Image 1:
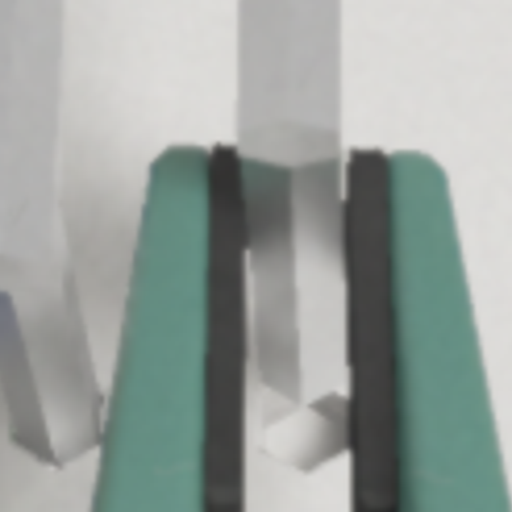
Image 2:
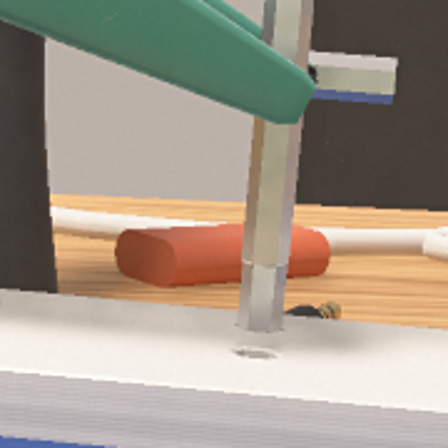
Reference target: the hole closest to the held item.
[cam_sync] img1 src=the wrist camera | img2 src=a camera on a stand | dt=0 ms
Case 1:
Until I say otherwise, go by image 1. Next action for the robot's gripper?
It's lined up and straight, so guide it straight in.
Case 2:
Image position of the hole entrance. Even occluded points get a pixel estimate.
[304, 421]
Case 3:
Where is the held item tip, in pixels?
[303, 361]
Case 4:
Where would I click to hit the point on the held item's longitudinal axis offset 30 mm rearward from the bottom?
[292, 146]
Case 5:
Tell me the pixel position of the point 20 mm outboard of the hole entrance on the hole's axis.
[299, 299]
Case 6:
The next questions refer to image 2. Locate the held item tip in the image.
[264, 263]
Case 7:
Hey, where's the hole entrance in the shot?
[255, 352]
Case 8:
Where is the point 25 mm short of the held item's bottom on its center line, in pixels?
[285, 38]
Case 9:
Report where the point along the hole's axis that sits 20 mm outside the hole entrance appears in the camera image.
[272, 177]
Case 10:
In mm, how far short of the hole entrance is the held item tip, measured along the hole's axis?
10.3 mm
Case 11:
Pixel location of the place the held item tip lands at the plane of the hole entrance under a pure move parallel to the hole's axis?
[256, 352]
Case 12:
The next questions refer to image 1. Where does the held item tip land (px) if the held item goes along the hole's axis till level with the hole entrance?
[305, 420]
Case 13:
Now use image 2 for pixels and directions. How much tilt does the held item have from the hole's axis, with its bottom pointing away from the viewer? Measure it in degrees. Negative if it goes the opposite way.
0
